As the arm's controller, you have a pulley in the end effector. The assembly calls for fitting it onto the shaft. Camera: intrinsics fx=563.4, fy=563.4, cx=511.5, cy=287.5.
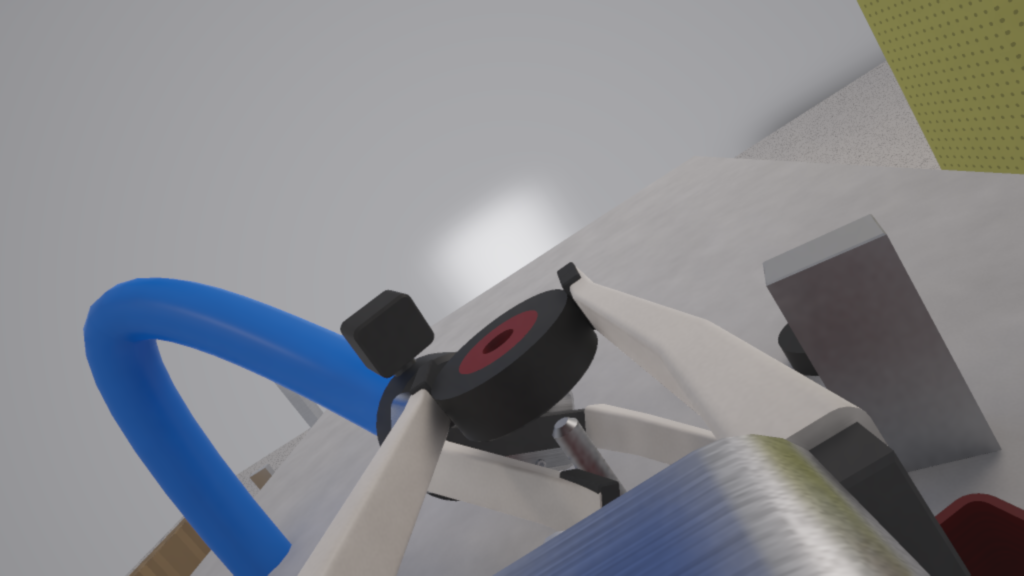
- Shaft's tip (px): [561, 422]
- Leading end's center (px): [530, 383]
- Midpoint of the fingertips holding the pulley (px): [508, 335]
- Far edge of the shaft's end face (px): [559, 420]
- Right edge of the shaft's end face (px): [567, 418]
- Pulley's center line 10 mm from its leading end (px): [509, 356]
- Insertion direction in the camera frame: [0.56, 0.81, 0.17]
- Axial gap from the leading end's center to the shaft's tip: 18.8 mm
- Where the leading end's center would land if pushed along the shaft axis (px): [566, 434]
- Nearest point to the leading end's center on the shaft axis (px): [526, 374]

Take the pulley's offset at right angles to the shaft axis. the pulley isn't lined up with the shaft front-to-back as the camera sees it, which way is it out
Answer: forward, toward the camera

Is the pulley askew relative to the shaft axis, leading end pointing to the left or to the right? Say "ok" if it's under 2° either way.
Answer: Right

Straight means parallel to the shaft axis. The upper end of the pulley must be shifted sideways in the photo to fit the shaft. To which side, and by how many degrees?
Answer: Right, 3°

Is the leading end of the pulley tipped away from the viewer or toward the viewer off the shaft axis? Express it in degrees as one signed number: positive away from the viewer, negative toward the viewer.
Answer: 2

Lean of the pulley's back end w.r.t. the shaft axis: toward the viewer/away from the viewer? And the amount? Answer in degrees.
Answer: Toward, 2°
